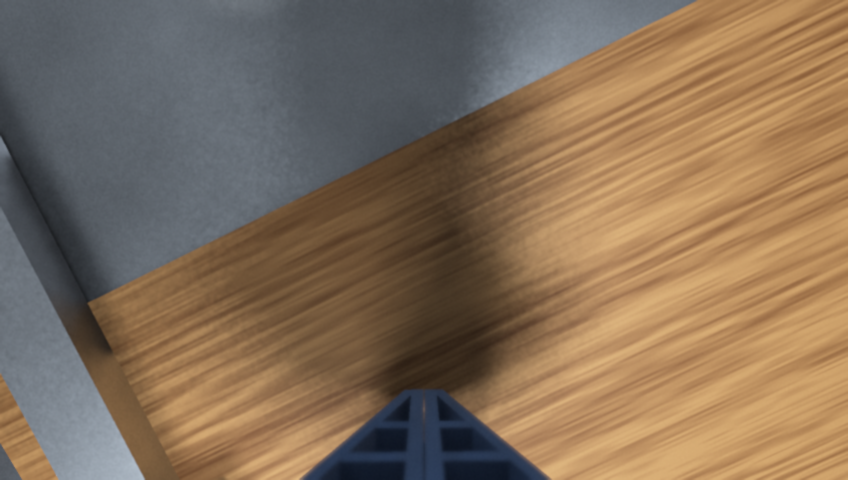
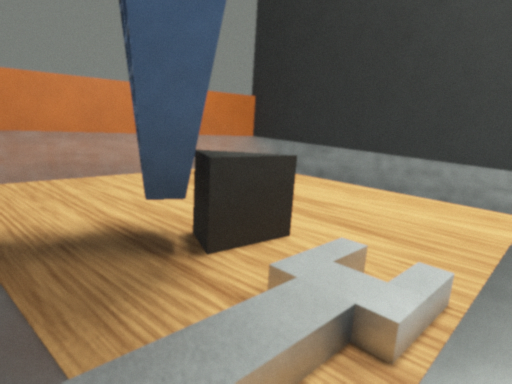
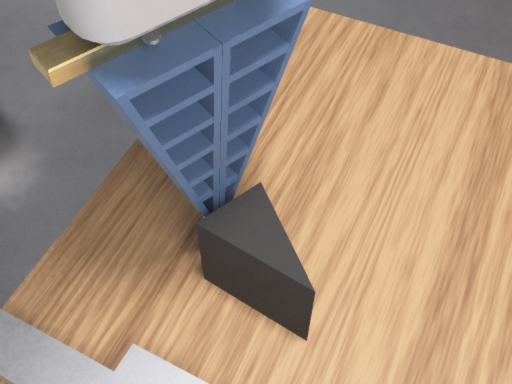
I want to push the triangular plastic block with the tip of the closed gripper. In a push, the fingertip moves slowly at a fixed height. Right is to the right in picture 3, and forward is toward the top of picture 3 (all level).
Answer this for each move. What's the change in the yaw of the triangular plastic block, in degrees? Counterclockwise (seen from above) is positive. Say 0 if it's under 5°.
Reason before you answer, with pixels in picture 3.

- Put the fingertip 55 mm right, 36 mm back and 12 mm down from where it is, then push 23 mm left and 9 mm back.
Center of mass: [255, 259]
Path: [337, 293] to [283, 313]
Looking along the push, its line passes 21 mm left of the center of mass.
Pushing on the left turns it clockwise.
Answer: -48
